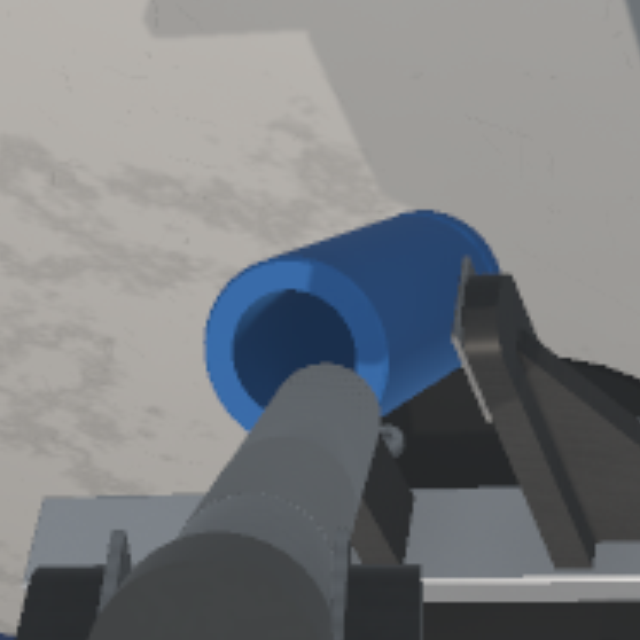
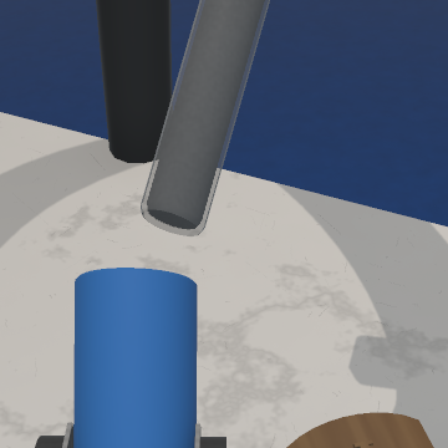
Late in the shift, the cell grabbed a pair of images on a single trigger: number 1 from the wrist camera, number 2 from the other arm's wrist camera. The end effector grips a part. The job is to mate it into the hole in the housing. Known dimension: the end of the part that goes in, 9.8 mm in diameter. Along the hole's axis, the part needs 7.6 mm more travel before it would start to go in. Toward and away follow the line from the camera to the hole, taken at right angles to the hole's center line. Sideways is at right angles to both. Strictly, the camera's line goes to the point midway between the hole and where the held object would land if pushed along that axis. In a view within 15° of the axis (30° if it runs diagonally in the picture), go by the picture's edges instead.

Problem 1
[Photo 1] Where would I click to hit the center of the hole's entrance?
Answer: (294, 355)

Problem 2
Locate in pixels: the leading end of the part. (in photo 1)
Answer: (327, 416)

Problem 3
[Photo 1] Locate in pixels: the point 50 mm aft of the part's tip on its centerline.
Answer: (275, 527)

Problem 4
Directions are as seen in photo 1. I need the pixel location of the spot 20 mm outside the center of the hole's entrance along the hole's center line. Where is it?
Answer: (213, 394)

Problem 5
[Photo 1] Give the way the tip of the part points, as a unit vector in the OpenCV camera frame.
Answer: [-0.04, -0.26, 0.96]

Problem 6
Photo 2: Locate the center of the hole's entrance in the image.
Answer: (136, 282)

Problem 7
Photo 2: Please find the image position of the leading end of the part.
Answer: (171, 223)

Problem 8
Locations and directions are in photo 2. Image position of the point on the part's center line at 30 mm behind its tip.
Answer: (226, 30)

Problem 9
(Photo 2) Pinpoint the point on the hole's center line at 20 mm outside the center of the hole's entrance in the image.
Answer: (137, 150)

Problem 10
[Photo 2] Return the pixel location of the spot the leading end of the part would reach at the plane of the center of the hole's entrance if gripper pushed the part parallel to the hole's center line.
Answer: (170, 275)

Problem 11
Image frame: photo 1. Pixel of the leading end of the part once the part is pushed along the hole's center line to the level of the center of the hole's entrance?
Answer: (353, 400)

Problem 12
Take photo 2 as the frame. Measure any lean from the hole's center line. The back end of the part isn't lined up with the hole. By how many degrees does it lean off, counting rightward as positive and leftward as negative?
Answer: +15°

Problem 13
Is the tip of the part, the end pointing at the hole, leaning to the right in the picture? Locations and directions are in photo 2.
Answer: No

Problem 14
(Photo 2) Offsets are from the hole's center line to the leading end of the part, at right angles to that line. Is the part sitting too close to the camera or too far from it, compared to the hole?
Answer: Too close

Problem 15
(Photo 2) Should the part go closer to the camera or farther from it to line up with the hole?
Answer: Farther

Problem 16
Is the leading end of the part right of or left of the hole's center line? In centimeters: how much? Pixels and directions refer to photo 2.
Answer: Right, 0.50 cm

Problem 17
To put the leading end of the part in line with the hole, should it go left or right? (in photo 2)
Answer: Left
